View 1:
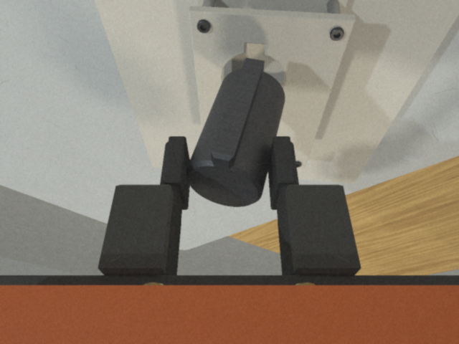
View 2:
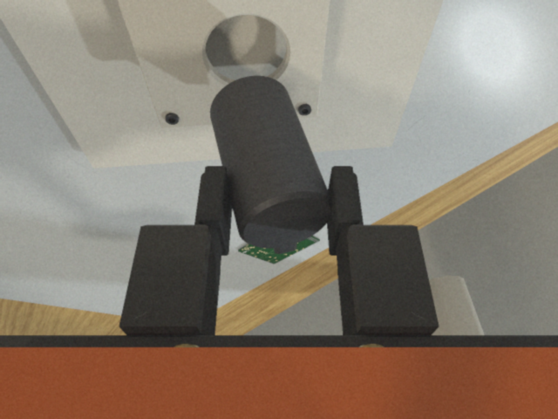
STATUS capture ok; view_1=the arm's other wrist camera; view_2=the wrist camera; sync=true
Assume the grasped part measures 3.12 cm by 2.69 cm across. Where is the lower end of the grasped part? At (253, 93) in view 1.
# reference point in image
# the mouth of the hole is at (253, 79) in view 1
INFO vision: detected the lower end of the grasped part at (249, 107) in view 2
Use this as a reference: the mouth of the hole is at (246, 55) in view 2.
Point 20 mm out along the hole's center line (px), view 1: (250, 111)
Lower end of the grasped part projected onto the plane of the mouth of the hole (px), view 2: (247, 73)
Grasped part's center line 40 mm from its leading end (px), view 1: (227, 172)
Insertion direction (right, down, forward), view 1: [0.10, -0.83, 0.54]
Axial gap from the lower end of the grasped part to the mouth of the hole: 17 mm
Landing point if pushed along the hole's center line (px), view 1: (255, 66)
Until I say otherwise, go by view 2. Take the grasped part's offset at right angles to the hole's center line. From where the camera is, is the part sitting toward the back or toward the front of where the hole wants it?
back
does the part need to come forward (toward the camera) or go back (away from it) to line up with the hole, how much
forward, 7 mm
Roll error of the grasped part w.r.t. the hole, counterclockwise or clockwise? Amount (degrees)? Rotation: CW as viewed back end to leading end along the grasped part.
0 degrees
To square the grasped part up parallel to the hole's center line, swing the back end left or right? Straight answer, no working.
Left
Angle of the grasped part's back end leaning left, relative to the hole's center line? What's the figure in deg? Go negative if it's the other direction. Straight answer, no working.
-10
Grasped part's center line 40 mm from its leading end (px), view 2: (281, 205)
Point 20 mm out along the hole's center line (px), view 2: (250, 96)
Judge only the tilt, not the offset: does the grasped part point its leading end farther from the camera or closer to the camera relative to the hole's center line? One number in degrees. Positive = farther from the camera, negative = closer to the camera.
0
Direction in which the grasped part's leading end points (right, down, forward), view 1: [0.26, -0.80, 0.53]
